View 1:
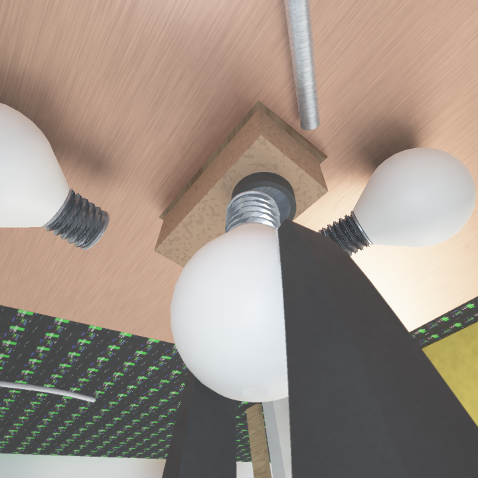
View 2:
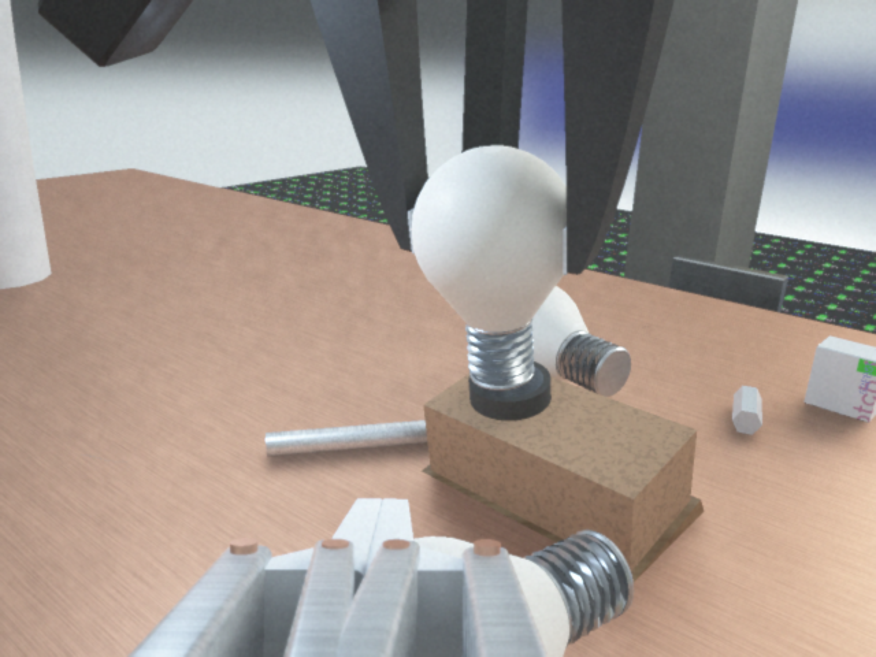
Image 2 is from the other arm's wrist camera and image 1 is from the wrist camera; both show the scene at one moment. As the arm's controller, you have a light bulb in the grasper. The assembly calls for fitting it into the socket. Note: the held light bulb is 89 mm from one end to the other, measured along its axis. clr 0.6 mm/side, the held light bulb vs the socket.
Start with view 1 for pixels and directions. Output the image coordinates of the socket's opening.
[263, 209]
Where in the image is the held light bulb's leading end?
[252, 211]
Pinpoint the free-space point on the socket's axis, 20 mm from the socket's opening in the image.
[264, 235]
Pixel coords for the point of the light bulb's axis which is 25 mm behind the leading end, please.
[253, 245]
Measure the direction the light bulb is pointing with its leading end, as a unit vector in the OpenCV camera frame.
[0.02, -0.65, 0.76]
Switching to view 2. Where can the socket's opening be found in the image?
[509, 378]
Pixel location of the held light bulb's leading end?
[501, 373]
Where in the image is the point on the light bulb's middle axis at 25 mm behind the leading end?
[498, 317]
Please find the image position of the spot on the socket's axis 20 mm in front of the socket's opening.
[507, 335]
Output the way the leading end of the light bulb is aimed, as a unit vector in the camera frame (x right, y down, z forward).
[0.09, 0.88, 0.47]
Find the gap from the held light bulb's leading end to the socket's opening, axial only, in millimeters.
6
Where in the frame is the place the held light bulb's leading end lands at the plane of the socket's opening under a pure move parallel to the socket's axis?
[502, 386]
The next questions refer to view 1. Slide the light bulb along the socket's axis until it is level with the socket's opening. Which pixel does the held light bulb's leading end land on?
[252, 204]
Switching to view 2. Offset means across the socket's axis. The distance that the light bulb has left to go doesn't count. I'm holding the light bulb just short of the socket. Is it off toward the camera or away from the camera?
It's off toward the camera.
